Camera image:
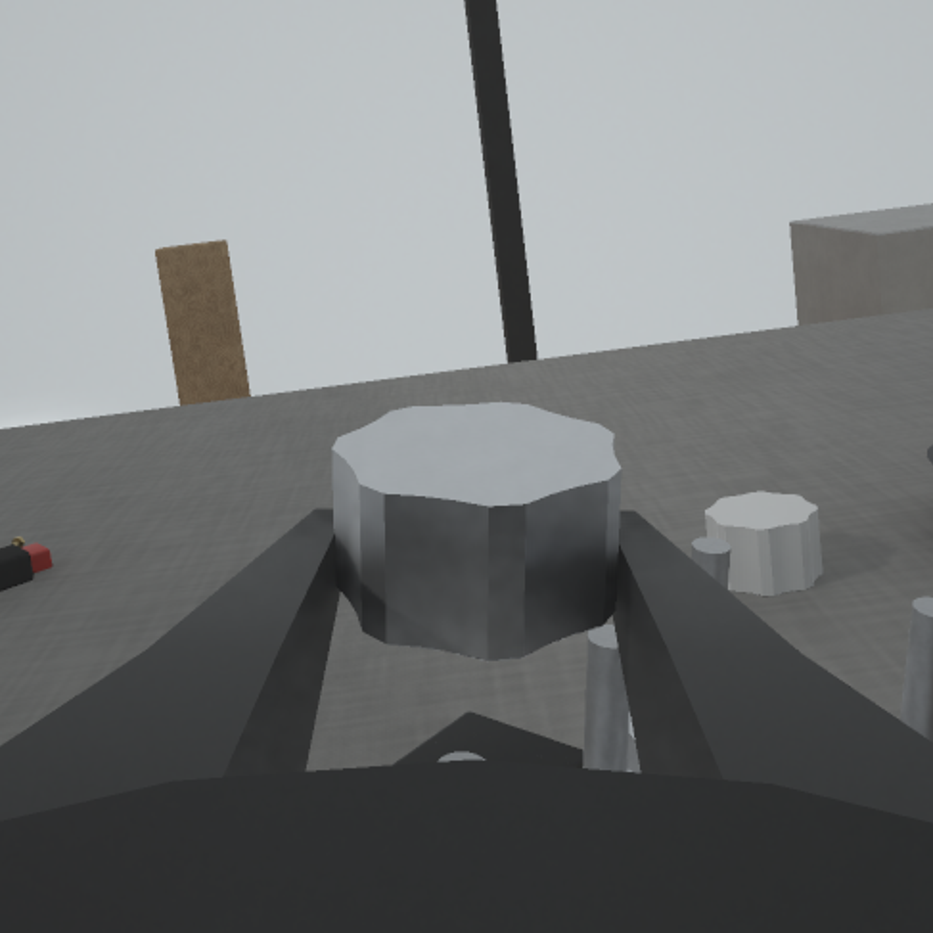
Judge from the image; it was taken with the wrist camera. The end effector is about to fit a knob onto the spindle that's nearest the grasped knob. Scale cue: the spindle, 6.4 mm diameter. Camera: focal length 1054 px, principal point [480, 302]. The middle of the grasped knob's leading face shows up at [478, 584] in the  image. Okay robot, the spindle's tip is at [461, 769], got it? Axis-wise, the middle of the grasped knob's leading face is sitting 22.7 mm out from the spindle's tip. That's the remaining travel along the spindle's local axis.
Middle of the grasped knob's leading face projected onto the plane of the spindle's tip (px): [476, 766]
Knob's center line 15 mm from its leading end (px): [479, 455]
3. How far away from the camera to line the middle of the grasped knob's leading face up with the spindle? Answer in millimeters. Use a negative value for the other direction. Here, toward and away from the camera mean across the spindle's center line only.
-1
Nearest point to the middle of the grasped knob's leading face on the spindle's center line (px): [462, 587]
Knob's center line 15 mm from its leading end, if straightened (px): [479, 455]
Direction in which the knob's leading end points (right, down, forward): [-0.01, 0.98, 0.22]
